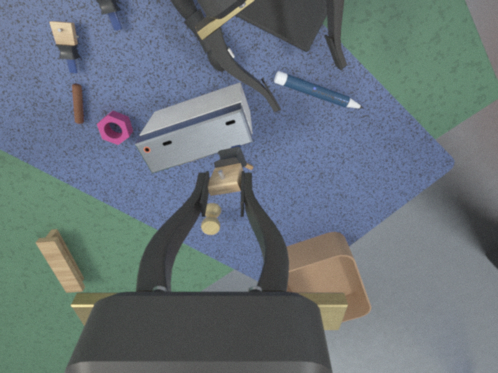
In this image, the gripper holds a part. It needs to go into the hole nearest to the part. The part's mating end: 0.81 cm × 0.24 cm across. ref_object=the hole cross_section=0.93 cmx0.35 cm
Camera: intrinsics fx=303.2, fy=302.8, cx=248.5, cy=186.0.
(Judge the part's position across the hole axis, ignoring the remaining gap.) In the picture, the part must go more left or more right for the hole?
More left
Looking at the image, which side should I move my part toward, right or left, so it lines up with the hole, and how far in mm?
Left, 5.0 mm
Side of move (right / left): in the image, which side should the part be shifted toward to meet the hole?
Left
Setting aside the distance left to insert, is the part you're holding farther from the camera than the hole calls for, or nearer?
Nearer
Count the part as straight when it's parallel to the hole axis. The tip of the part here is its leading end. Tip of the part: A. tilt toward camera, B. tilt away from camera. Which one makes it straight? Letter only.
B
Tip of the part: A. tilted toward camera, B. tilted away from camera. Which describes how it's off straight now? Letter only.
A
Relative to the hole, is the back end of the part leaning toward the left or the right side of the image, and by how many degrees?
Toward the left side, 9 degrees
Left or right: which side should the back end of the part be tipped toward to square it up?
Right
